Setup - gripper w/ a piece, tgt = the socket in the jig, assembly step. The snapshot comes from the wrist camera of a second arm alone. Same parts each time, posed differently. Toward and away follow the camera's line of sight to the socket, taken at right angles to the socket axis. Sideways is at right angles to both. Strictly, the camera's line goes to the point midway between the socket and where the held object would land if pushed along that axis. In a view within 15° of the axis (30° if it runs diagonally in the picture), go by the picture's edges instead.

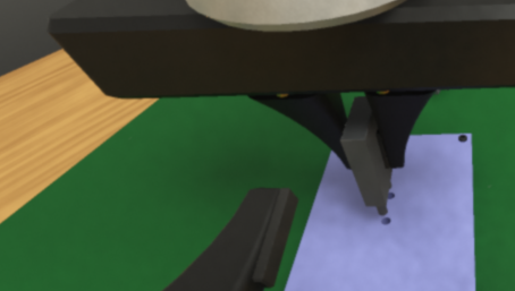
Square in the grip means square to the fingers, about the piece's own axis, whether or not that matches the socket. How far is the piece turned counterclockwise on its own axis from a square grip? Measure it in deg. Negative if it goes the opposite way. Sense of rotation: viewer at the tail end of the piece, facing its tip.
0
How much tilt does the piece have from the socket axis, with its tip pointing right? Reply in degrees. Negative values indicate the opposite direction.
0
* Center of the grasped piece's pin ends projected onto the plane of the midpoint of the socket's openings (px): [388, 208]

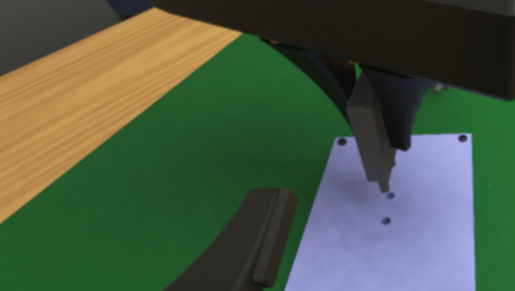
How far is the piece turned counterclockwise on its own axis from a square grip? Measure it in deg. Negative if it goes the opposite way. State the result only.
24
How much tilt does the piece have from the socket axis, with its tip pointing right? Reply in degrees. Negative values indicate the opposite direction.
-2
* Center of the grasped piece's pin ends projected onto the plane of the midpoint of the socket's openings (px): [395, 200]

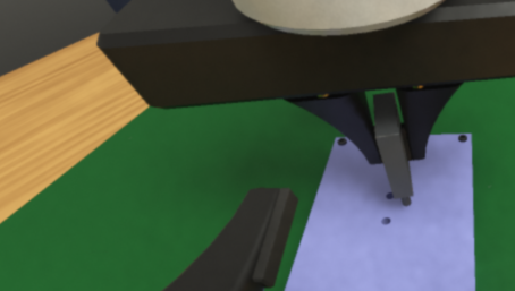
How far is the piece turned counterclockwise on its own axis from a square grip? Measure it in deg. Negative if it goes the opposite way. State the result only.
4
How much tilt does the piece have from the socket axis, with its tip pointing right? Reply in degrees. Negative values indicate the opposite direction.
1
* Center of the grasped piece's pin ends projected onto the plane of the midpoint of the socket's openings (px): [406, 195]

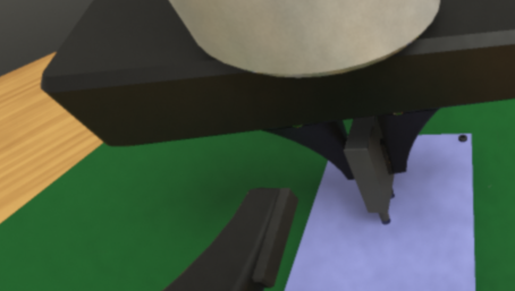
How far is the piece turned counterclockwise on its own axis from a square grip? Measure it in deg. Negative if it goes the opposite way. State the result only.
-10
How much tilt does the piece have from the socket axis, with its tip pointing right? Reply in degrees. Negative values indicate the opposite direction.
0
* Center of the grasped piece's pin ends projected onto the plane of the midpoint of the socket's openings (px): [388, 208]

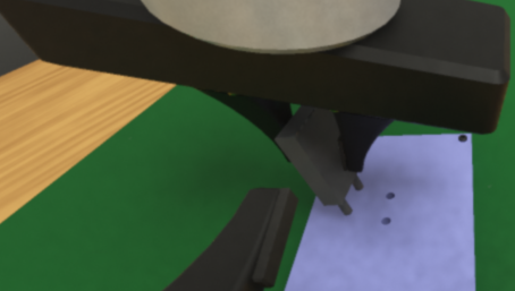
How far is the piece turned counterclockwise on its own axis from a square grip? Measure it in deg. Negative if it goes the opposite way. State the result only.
-5
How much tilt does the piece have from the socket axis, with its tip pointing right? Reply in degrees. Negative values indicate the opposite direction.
8
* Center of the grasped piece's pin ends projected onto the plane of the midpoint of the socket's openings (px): [357, 206]

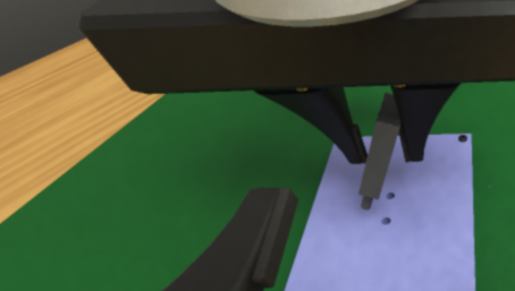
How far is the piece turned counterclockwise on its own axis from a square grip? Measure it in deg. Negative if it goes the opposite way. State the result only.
2
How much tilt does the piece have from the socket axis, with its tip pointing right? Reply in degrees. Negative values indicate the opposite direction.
-26
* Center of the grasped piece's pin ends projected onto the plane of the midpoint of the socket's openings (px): [371, 206]

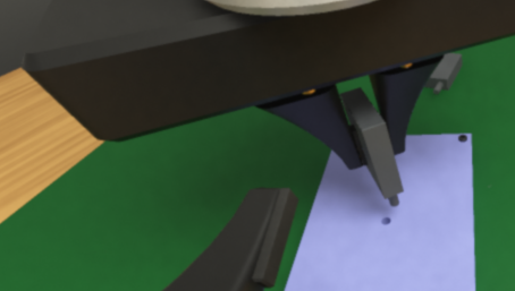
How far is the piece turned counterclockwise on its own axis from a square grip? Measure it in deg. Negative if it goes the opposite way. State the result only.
2
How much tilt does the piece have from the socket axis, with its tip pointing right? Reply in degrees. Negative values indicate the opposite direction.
1
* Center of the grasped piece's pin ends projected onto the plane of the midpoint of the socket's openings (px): [392, 205]
